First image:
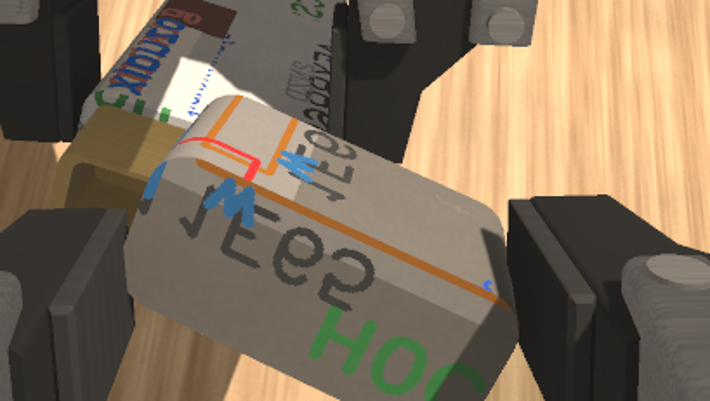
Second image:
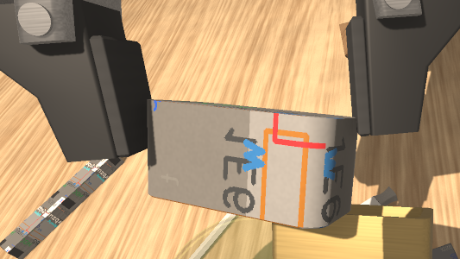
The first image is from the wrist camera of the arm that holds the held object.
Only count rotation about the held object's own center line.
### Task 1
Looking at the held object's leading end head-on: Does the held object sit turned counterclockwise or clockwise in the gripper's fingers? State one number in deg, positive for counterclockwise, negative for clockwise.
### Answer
24
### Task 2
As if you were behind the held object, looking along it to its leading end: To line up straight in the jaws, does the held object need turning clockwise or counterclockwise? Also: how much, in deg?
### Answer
Counterclockwise, 24°
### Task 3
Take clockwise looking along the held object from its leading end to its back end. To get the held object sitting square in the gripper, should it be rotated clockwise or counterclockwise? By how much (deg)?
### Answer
Clockwise, 24°
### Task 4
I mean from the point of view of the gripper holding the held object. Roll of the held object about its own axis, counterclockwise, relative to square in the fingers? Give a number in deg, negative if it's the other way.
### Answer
-24
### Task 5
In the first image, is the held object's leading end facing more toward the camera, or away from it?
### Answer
Away
